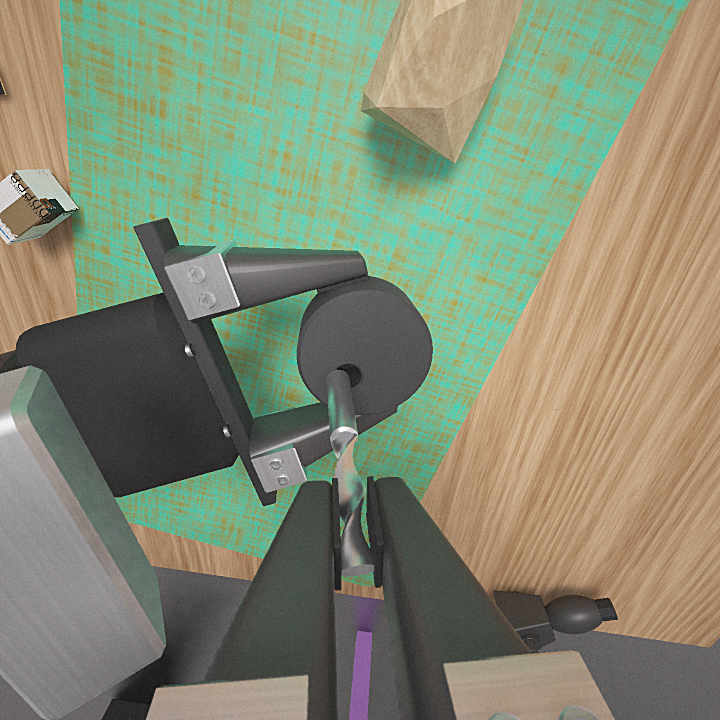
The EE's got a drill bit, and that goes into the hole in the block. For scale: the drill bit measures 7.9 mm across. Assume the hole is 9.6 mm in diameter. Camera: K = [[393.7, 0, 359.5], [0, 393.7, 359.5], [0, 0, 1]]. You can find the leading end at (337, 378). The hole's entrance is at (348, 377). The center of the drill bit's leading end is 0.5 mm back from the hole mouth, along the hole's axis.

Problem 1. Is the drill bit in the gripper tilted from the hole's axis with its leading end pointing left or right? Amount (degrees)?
left, 1°
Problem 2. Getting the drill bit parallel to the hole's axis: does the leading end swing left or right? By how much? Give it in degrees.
right, 1°
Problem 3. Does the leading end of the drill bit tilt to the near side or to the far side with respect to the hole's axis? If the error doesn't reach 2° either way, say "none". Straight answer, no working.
near side
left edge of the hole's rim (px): (334, 379)
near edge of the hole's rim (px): (346, 365)
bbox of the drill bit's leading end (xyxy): [328, 370, 346, 385]
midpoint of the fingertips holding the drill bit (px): (352, 497)
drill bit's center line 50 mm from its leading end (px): (350, 494)
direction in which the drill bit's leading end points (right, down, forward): [-0.11, -0.52, 0.85]
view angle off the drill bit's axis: 34°
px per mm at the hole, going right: 2.9
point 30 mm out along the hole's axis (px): (353, 427)
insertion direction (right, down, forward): [-0.08, -0.42, 0.90]
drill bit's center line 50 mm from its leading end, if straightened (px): (344, 477)
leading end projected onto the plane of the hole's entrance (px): (337, 377)
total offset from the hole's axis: 3.5 mm
